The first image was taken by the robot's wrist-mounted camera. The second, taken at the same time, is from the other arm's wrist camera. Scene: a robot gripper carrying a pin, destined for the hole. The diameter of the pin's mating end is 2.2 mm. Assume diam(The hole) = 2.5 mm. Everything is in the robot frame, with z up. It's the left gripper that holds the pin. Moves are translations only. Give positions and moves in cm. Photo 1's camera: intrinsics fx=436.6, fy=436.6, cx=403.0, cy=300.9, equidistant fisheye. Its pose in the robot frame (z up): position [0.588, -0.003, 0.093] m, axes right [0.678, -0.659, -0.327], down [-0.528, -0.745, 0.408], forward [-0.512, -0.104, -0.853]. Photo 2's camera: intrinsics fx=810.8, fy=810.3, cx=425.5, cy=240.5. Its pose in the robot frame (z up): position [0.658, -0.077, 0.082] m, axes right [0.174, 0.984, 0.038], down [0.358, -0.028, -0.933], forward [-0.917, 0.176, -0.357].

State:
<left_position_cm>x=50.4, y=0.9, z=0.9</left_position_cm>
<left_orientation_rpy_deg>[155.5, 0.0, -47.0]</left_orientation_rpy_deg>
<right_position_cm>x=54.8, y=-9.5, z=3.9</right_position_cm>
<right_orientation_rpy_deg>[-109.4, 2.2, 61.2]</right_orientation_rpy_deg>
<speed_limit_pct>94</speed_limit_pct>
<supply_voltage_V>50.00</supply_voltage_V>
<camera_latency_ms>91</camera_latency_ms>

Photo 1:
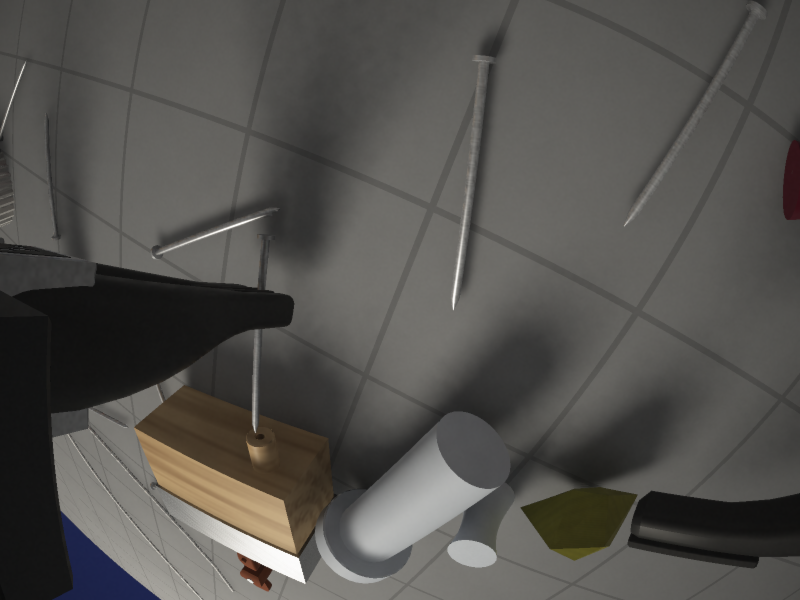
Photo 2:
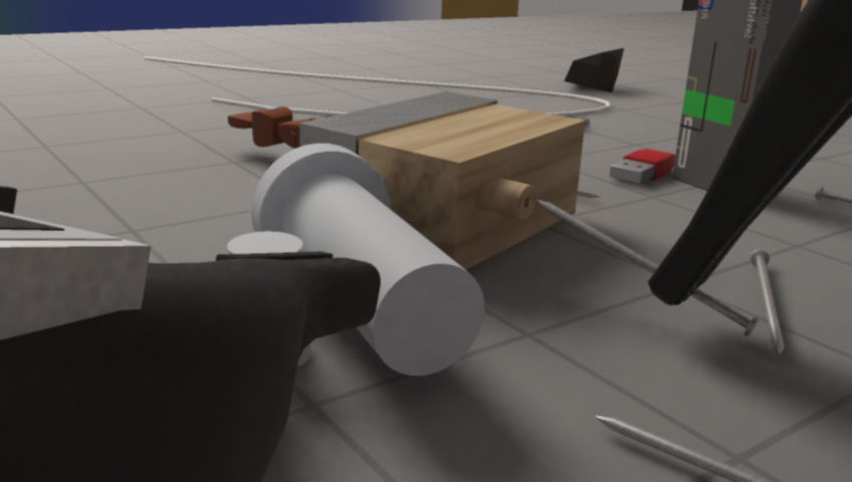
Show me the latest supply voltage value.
50.00 V
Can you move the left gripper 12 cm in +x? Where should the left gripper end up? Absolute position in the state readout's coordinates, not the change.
x=62.4, y=0.9, z=0.9
